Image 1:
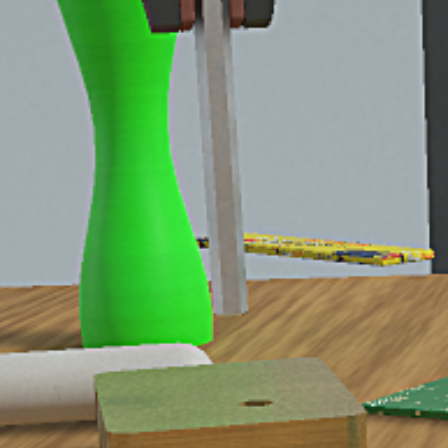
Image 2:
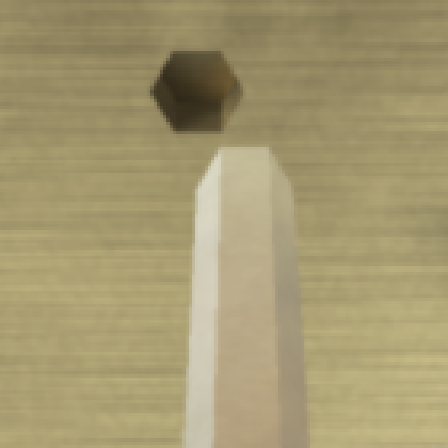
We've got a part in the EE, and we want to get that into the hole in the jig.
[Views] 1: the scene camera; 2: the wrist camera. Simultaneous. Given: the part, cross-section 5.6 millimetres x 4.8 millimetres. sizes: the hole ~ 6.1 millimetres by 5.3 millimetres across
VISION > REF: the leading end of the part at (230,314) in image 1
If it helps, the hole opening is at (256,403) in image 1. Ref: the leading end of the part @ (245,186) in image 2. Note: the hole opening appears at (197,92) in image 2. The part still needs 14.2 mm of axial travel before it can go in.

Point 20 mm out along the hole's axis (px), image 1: (248,277)
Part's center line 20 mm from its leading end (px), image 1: (222,184)
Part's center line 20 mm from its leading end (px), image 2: (246,314)
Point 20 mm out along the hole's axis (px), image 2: (191,193)
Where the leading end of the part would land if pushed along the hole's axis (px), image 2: (244,115)
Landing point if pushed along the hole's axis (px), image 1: (236,403)
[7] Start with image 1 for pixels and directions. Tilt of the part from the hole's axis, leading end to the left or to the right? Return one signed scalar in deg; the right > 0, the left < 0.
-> 0
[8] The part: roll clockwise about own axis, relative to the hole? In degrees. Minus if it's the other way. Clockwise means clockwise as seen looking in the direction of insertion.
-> 0
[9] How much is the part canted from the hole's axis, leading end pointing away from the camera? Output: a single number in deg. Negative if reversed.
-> 0
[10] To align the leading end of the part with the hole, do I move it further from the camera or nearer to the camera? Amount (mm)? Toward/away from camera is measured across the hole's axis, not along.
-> Nearer, 1.2 mm
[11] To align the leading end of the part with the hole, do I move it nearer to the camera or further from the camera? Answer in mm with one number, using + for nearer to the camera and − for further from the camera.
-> 1.2
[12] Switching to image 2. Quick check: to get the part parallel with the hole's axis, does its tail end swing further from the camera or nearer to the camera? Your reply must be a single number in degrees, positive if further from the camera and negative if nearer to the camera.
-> 0
